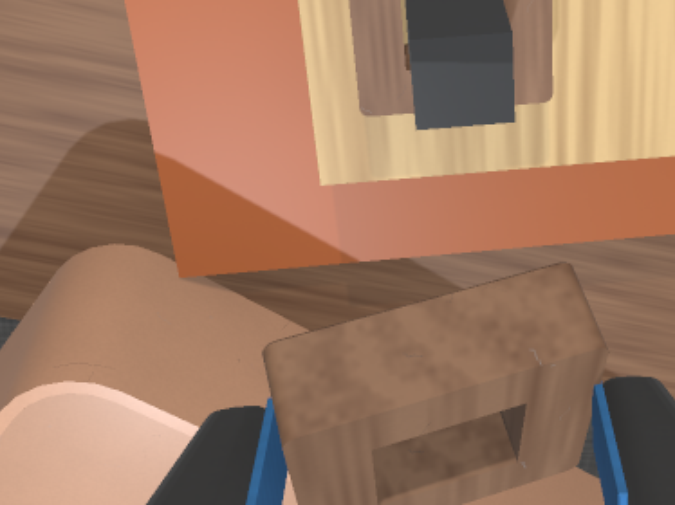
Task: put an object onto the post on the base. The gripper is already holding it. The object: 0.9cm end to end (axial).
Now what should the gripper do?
Swing the object's tail end 11° to the left and 24° toward the viewer, pivoting on its leading end. Shift the object 8.6 mm to the right and 10.3 mm toward the viewer. Then slide it straight on.

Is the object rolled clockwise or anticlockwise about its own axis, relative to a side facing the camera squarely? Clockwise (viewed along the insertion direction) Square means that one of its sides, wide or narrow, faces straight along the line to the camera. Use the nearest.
Clockwise
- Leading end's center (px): (422, 369)
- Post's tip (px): (463, 82)
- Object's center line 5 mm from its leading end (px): (436, 415)
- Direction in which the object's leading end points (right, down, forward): [-0.31, -0.73, 0.61]
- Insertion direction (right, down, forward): [-0.09, -0.44, 0.89]
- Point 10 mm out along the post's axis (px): (470, 118)
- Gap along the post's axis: 42.2 mm
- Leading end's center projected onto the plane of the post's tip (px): (407, 156)
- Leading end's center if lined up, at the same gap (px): (498, 277)
